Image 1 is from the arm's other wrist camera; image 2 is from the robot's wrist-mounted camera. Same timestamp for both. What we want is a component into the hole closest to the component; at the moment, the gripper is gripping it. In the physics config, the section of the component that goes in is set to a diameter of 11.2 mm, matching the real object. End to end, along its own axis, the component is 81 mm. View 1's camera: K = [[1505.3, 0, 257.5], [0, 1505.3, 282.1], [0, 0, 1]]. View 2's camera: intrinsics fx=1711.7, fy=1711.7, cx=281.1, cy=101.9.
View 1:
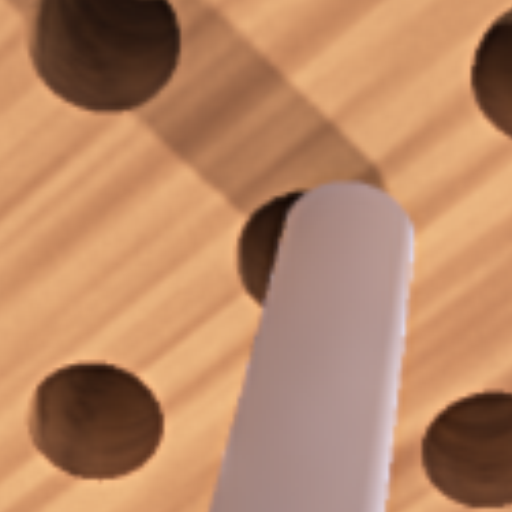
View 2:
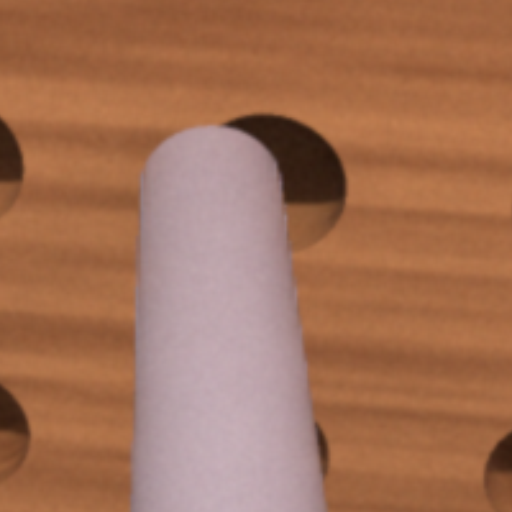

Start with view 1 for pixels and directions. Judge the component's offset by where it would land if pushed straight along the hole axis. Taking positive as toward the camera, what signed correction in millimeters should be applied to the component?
-3 mm
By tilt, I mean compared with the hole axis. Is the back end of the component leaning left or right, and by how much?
Left, 6.5°
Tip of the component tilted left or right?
Right
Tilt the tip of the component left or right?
Left
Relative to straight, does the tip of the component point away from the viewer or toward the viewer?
toward
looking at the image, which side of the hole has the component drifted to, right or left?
right
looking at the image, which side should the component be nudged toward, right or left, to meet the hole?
left
